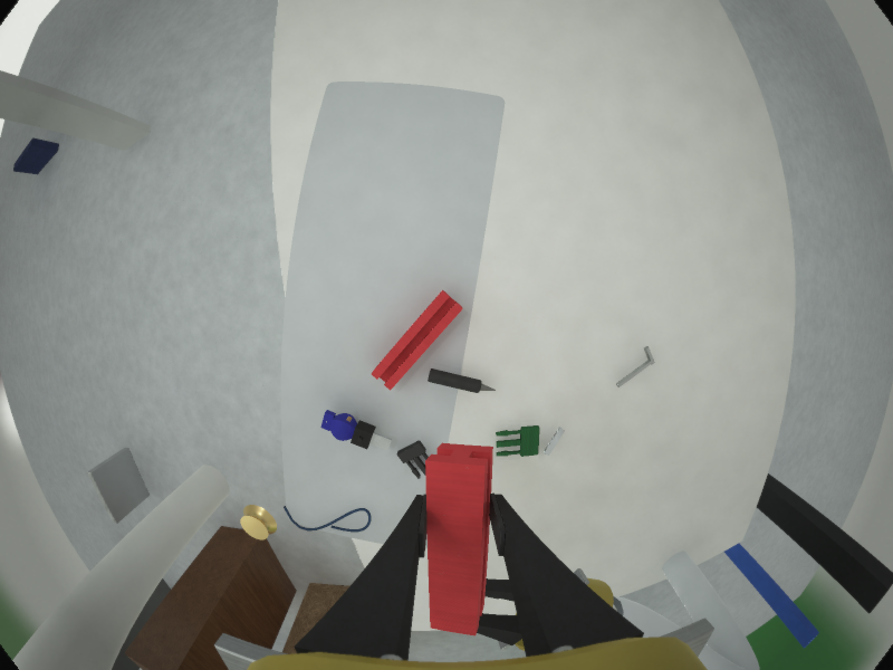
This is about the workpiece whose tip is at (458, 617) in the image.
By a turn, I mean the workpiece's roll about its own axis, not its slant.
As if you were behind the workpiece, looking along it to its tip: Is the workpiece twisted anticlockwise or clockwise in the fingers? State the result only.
Clockwise
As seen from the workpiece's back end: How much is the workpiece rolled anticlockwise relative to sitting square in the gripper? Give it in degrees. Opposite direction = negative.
-15
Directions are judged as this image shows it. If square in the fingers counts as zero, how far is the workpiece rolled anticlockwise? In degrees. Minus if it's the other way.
-15
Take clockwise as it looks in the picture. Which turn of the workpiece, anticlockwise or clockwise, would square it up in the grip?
Anticlockwise
